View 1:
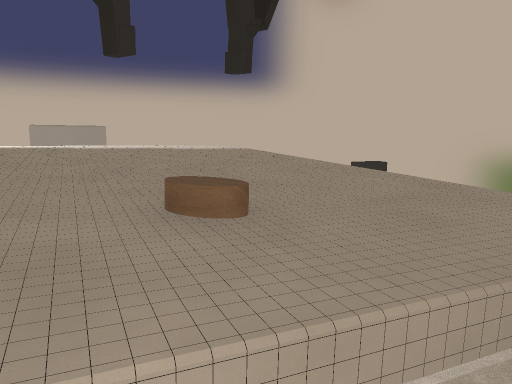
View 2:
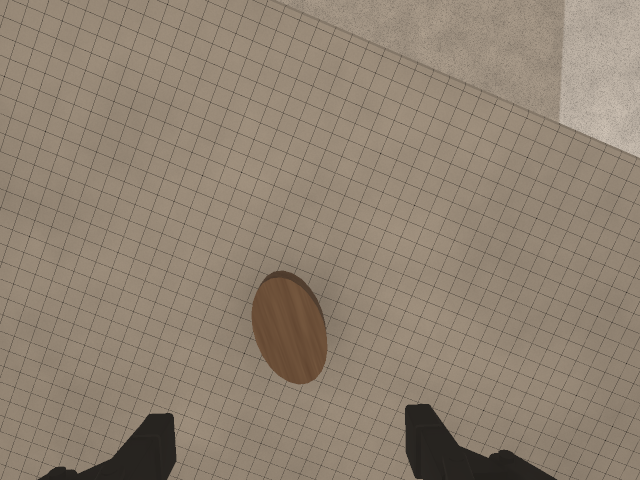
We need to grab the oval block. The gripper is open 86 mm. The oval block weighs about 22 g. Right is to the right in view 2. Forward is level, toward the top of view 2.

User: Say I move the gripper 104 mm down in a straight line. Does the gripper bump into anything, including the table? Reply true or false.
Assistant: true
